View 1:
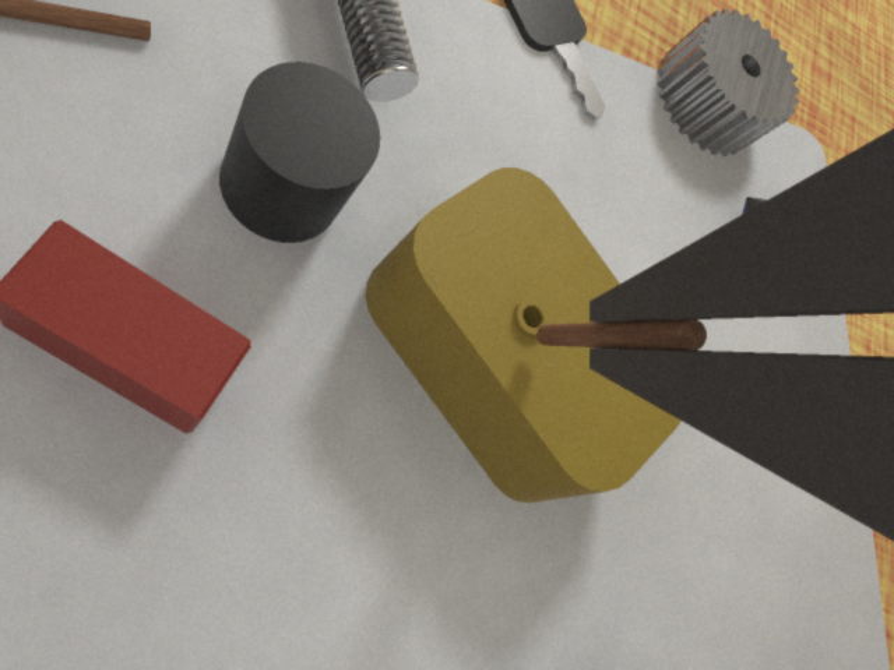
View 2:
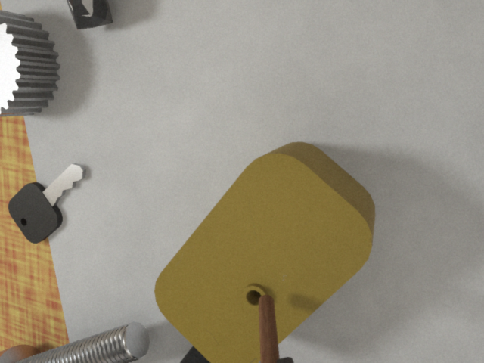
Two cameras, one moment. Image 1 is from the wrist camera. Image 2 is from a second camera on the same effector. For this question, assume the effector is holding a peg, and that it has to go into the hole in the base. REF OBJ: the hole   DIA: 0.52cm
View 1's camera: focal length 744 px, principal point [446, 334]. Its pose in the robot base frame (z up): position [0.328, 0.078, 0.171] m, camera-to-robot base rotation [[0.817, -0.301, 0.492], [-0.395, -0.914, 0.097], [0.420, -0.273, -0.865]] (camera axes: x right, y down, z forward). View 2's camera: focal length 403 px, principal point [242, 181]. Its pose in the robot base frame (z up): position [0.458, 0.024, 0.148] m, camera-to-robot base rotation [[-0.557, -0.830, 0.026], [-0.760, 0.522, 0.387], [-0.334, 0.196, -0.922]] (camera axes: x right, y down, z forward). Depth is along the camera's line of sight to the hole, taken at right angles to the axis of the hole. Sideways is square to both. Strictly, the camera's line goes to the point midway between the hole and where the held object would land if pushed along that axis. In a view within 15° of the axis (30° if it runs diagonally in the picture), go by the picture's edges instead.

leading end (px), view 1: [546, 335]
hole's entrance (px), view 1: [533, 316]
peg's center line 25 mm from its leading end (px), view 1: [596, 335]
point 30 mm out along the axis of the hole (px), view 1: [614, 270]
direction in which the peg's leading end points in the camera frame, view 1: [-0.25, 0.00, 0.97]
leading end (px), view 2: [266, 300]
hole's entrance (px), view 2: [254, 298]
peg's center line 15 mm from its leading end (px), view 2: [268, 333]
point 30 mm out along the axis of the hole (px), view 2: [217, 353]
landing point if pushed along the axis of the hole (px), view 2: [269, 295]
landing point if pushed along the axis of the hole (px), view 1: [537, 339]

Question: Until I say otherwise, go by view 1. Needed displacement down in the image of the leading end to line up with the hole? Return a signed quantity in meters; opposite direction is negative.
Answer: -0.0050

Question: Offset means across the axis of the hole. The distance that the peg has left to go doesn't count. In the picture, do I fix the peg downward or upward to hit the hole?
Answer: Fix it upward in the picture.

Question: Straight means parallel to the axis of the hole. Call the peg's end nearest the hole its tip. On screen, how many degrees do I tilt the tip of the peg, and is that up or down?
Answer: 9.4°, down

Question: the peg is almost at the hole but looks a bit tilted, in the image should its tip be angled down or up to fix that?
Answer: its tip should be angled down.

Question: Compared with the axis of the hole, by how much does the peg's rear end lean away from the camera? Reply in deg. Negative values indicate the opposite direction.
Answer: -17.2

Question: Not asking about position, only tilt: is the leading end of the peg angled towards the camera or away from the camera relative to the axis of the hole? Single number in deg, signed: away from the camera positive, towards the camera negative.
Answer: +17.2

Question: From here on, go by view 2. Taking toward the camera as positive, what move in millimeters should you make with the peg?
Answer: -4.0 mm

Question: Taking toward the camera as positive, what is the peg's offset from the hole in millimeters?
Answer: 4.0 mm
